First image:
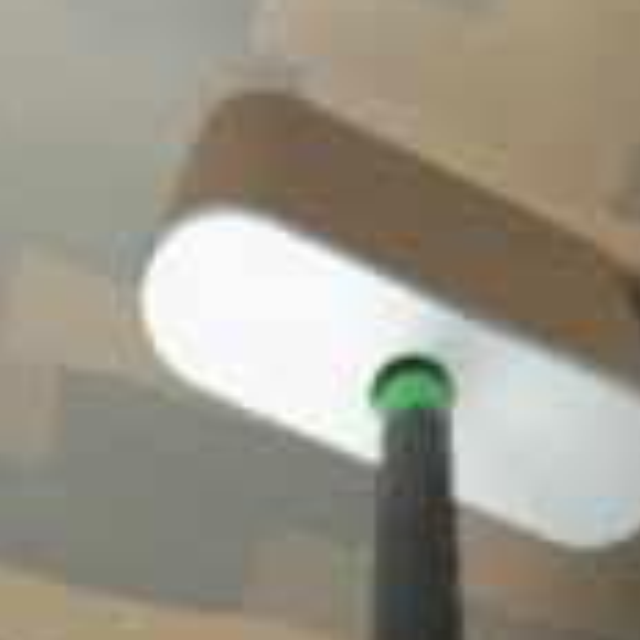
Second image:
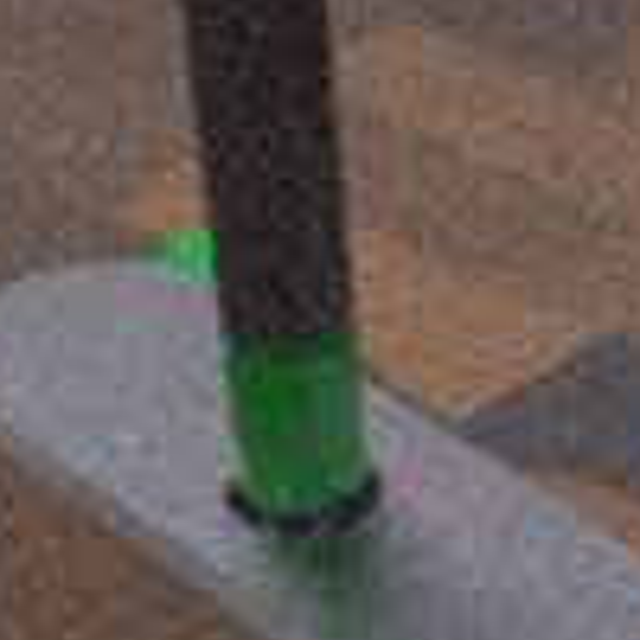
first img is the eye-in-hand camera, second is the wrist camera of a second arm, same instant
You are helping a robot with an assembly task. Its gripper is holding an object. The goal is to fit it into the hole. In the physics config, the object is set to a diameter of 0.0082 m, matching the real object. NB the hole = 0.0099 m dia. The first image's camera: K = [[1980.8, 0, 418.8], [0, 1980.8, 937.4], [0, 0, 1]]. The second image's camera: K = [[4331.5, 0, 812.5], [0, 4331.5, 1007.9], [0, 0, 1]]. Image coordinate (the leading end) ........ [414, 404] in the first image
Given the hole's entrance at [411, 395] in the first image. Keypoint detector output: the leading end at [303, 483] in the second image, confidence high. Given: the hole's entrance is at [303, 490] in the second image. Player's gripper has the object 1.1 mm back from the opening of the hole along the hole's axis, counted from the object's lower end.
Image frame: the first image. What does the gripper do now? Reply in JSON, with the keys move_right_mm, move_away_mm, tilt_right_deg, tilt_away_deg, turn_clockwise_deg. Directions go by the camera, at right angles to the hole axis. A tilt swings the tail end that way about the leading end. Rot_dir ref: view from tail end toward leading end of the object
{"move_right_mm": -0.4, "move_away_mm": -0.7, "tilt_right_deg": 0, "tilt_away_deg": 0, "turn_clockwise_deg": 0}
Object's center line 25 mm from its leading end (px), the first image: [415, 484]
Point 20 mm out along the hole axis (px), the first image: [410, 457]
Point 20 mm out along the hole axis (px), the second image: [273, 209]
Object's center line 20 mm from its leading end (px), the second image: [274, 200]
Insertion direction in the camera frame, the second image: [0.01, 0.75, 0.67]
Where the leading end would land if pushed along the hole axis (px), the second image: [305, 497]
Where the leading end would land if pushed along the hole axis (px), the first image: [414, 401]
